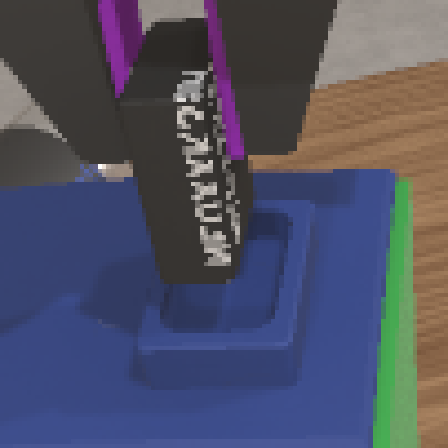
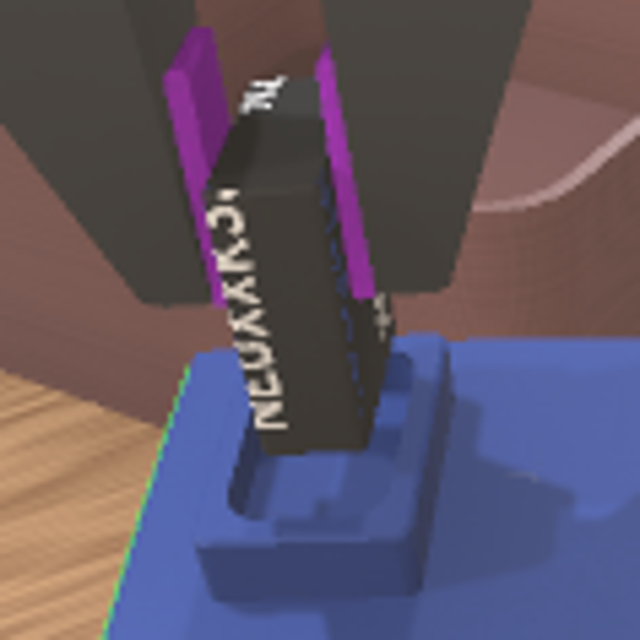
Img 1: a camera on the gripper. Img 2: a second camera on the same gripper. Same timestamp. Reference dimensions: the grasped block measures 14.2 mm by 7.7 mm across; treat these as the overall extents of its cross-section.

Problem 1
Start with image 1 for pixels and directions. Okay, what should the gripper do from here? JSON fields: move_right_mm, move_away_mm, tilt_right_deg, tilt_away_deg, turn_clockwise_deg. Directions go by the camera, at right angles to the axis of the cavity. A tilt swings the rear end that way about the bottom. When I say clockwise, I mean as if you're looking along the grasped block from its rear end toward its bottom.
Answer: {"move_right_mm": 1.2, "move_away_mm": -0.6, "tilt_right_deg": 0, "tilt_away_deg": 0, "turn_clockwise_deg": 0}
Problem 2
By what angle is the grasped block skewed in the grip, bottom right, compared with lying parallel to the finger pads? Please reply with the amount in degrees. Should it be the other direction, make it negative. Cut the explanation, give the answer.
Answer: 0
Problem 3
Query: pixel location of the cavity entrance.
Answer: (227, 267)
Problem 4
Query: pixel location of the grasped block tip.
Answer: (209, 238)
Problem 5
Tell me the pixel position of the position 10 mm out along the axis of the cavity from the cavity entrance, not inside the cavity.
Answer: (213, 195)
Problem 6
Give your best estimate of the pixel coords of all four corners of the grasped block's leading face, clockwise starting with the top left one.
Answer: (186, 196), (256, 193), (235, 285), (160, 287)
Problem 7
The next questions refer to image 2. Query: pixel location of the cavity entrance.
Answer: (323, 429)
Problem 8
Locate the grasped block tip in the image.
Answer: (331, 390)
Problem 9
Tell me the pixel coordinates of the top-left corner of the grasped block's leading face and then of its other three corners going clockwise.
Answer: (297, 331), (397, 327), (368, 455), (261, 459)
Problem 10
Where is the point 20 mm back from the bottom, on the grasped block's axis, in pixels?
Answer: (288, 162)
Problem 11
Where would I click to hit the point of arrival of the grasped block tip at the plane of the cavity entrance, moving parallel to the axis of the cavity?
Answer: (339, 431)
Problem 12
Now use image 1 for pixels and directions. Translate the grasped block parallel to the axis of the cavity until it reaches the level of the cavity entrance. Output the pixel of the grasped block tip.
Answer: (215, 266)
